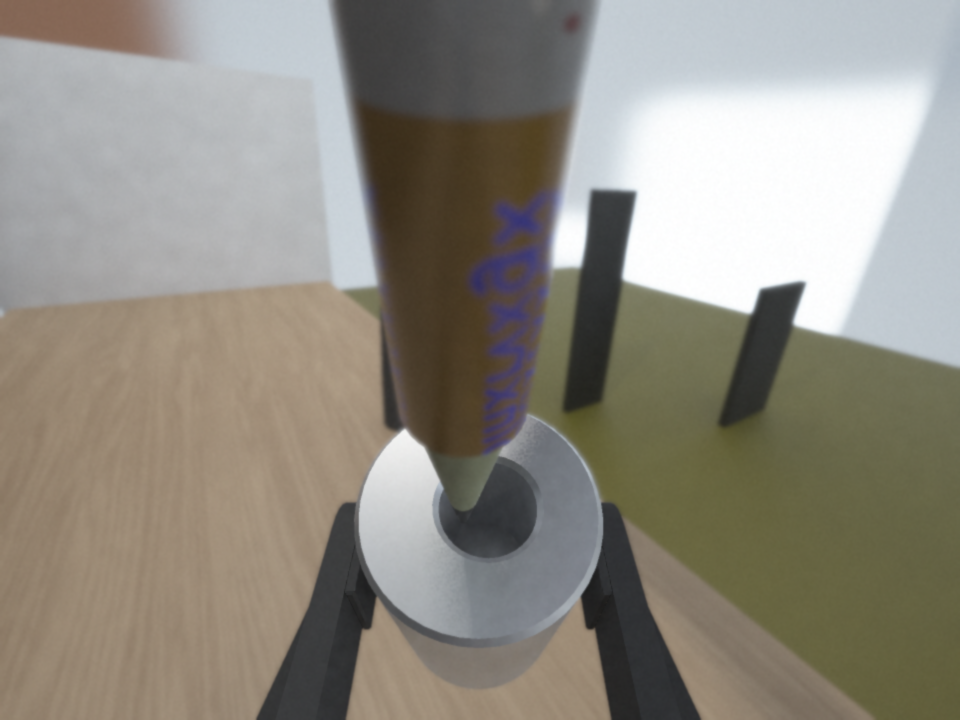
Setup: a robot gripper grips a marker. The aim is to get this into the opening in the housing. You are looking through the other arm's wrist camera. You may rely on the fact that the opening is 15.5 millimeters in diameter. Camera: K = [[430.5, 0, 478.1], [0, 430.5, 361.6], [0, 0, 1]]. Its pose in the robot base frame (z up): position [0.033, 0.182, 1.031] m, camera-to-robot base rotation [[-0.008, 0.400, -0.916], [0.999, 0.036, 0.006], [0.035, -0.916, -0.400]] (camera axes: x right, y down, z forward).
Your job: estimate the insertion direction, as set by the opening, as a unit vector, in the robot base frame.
[-0.42, 0.03, -0.91]

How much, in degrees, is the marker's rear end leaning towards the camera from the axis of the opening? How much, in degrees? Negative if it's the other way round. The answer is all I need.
-2

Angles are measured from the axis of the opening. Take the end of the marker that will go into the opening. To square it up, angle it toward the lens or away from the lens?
Away from the lens

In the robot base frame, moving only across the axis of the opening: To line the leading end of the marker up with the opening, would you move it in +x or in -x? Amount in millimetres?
-x, 2 mm

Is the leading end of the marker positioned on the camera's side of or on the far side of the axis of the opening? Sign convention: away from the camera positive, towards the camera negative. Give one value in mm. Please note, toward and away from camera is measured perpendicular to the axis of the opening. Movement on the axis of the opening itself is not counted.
-2

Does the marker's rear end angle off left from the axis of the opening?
No

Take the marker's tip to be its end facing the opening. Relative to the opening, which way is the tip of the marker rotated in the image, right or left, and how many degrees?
Left, 2 degrees

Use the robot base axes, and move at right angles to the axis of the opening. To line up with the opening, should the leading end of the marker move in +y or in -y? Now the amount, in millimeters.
+y, 4 mm

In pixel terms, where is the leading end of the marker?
(463, 519)

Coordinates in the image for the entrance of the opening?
(487, 504)

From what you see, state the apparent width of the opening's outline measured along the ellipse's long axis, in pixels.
100 px

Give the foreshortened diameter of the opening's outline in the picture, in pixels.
96 px

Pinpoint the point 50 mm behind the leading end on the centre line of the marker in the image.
(464, 200)

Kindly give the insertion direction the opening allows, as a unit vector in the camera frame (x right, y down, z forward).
[0.00, 0.67, 0.75]

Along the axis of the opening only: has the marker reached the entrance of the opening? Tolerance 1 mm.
Yes

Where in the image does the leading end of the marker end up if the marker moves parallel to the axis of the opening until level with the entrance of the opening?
(463, 519)

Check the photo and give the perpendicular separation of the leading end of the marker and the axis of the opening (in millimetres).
4 mm
